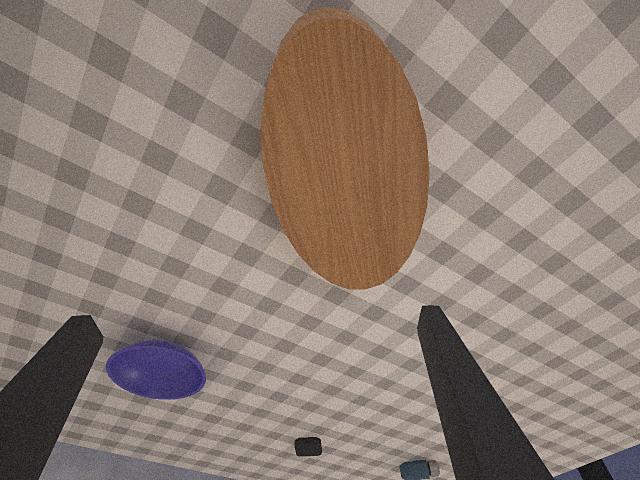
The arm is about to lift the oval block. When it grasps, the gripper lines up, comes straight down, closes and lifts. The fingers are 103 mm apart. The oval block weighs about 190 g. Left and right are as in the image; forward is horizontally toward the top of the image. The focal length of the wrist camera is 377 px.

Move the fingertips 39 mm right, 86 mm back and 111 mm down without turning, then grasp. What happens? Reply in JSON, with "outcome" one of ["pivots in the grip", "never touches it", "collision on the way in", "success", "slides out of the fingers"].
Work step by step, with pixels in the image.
Open fingertips: [269, 275] and [417, 271]
Their height above the table: 13 mm
Way in: clear.
The fingers overlap it by 18 mm from their tips.
They meet a corner or a slope.
That's too steep for friction to hold.
Answer: {"outcome": "slides out of the fingers"}

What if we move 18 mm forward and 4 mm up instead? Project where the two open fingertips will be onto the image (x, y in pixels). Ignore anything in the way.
[67, 294] and [433, 284]

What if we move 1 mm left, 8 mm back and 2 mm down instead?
[104, 337] and [410, 328]
